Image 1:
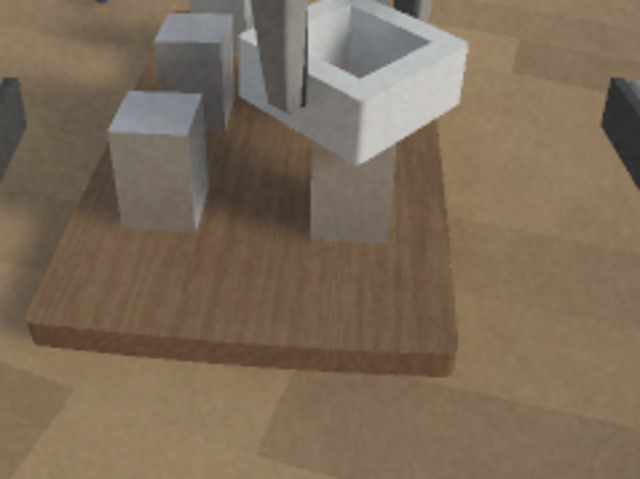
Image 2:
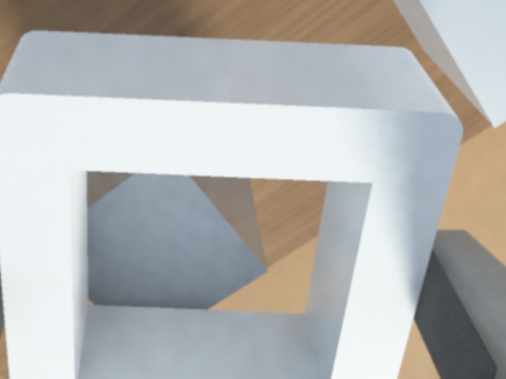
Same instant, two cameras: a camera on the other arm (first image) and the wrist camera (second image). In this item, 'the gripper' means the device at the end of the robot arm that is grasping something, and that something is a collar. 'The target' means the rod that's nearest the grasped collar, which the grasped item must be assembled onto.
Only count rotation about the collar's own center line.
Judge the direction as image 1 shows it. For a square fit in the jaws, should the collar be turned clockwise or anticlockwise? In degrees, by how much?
3° anticlockwise
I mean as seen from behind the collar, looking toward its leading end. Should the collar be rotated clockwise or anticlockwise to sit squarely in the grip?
anticlockwise
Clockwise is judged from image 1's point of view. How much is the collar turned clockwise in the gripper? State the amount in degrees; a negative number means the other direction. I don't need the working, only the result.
3
